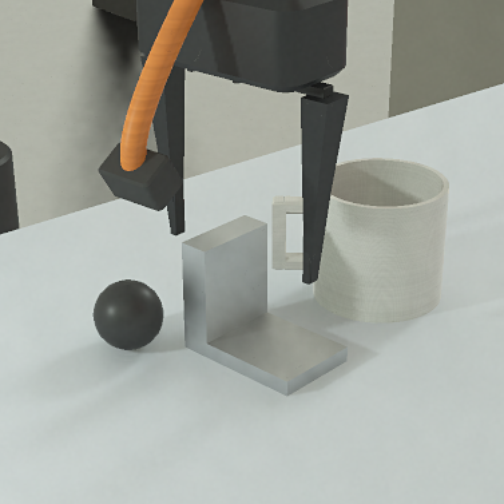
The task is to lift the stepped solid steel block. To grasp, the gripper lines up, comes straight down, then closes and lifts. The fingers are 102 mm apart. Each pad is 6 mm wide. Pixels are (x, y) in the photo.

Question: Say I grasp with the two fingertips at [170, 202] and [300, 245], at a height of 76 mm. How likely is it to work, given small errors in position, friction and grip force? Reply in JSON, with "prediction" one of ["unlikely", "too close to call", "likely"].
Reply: {"prediction": "unlikely"}
